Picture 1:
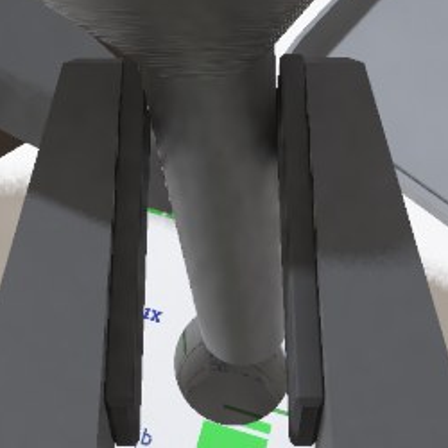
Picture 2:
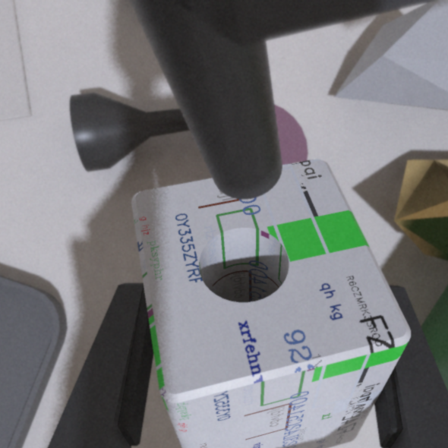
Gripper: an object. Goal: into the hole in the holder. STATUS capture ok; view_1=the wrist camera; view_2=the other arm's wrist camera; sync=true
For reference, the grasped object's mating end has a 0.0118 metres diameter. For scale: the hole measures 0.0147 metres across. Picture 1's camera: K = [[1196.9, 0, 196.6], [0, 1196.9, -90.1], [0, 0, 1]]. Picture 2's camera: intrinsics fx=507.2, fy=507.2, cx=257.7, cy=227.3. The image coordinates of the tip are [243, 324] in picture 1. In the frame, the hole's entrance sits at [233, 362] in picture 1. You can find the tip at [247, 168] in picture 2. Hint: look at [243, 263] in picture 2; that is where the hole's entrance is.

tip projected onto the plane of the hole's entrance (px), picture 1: [240, 373]
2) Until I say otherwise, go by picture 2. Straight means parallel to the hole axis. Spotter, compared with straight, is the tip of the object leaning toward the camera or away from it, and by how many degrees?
Away from the camera, 11°
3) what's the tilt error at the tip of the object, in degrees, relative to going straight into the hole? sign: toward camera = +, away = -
-11°
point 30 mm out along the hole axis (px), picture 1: [236, 283]
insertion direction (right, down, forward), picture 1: [0.01, 0.58, 0.81]
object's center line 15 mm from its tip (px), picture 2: [224, 91]
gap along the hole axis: 20 mm
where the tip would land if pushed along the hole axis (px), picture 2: [248, 256]
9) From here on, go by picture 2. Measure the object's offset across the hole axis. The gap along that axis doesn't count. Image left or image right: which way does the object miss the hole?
Image right
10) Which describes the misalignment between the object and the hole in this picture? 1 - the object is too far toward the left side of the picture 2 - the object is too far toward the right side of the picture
2
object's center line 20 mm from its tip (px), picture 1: [229, 217]
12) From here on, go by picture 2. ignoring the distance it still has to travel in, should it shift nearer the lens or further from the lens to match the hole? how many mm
nearer the lens, 1 mm
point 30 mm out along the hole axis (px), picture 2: [240, 117]
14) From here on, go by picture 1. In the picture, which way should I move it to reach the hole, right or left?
left
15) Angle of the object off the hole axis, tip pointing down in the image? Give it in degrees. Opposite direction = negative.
+13
